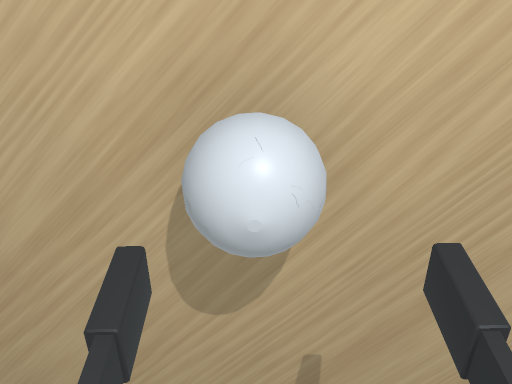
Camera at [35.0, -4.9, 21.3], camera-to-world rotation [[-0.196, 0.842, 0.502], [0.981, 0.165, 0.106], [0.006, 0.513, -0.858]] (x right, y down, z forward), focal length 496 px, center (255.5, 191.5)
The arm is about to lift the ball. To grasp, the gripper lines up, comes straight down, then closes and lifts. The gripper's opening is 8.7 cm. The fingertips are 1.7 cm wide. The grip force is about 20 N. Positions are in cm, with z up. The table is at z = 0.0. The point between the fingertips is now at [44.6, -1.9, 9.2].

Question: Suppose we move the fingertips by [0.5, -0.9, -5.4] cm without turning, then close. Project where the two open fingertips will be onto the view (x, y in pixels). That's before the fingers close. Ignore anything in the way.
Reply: [148, 191] and [360, 189]

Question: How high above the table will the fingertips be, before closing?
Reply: 3.8 cm

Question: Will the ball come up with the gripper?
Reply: Yes.

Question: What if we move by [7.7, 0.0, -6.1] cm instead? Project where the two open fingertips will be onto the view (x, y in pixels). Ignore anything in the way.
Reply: [157, 309] and [332, 307]

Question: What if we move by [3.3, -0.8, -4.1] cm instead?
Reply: [139, 264] and [349, 262]
